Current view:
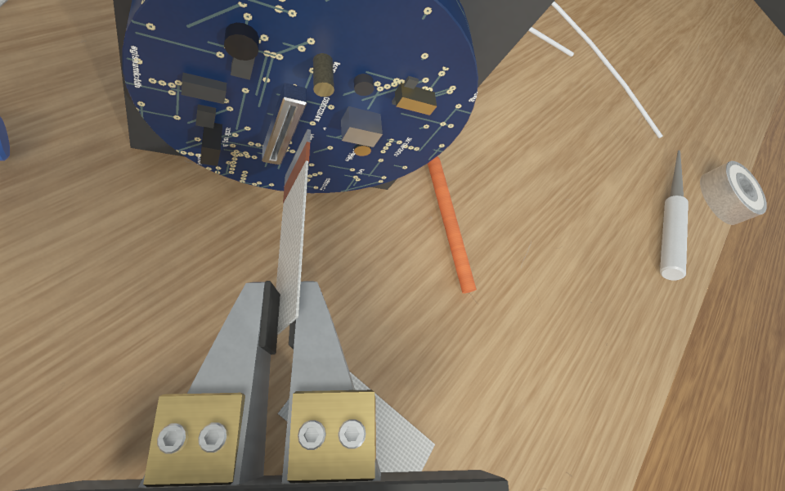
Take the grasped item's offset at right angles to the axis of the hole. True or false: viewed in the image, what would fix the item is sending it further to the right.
False
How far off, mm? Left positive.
-4.1 mm
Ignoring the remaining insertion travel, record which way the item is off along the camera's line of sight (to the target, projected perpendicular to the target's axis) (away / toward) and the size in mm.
Away, 7.3 mm
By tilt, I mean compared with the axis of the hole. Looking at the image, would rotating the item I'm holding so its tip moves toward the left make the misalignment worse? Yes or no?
No
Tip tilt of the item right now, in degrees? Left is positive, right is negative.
-4°
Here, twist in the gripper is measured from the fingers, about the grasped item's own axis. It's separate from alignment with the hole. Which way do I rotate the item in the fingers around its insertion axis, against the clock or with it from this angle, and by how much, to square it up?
Against the clock, 25°
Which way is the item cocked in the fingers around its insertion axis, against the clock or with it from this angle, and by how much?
With the clock, 25°
